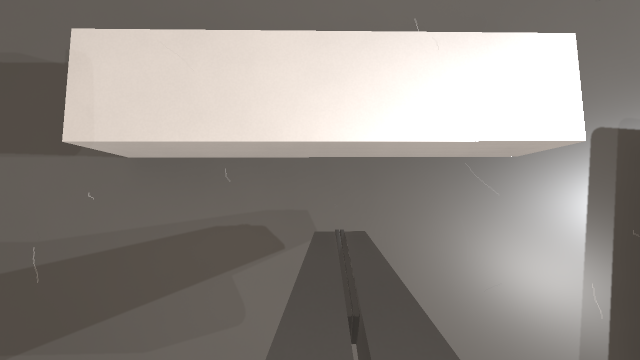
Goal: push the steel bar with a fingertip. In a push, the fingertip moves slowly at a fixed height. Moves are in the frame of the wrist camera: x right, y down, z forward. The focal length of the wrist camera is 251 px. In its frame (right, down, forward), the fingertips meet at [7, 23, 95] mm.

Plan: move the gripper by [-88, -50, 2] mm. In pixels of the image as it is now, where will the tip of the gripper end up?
[112, 111]

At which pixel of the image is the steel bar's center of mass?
[327, 102]

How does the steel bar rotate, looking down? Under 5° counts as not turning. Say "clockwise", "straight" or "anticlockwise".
clockwise
